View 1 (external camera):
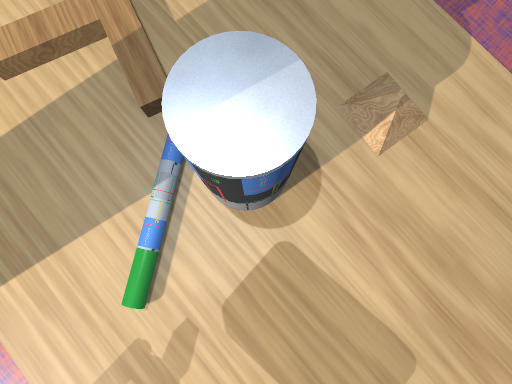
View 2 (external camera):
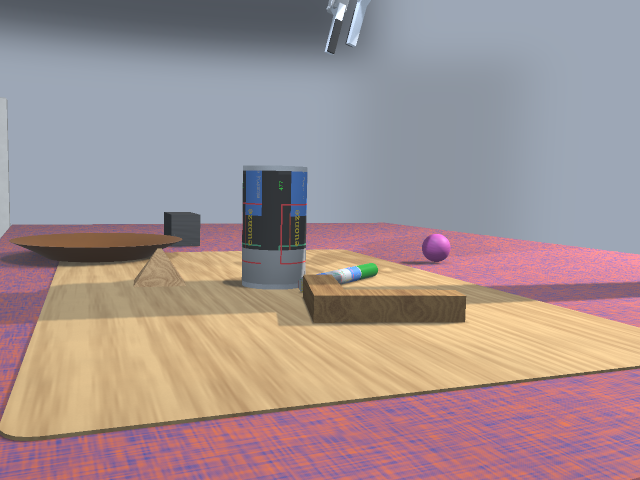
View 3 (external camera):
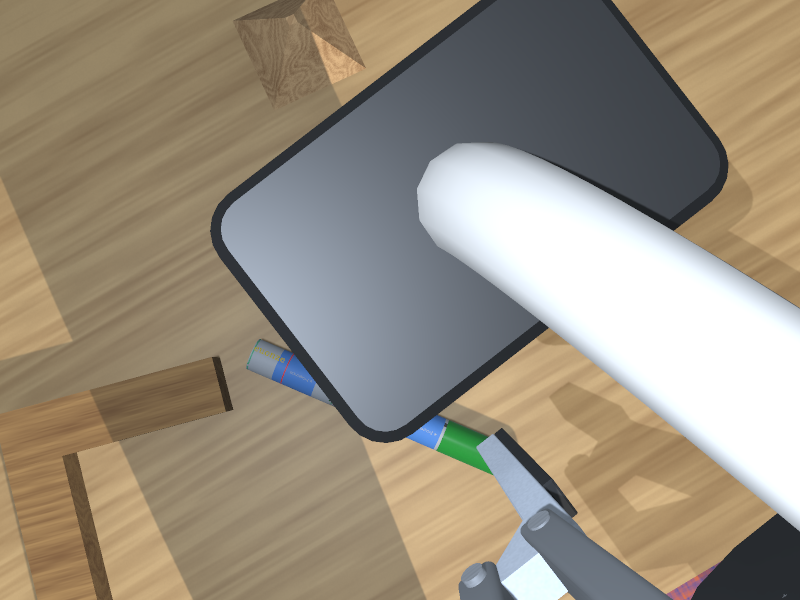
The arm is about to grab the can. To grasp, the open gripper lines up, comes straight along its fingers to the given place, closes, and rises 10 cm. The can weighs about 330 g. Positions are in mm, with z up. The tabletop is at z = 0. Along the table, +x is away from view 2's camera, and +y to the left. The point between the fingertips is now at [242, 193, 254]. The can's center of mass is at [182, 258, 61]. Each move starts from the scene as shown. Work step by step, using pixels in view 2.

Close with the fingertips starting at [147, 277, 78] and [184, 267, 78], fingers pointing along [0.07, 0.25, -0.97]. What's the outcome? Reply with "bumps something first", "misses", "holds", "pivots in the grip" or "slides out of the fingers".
Open fingertips: [252, 210] and [266, 209]
Their height above the table: 78 mm
Way in: a finger hits the can at [282, 167].
Answer: bumps something first

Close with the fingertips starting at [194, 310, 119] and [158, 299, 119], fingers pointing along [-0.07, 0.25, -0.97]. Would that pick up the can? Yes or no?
Open fingertips: [226, 168] and [231, 167]
Their height above the table: 119 mm
Way in: clear.
Between the pads: nothing. They close 8 mm to the side of it.
Answer: No
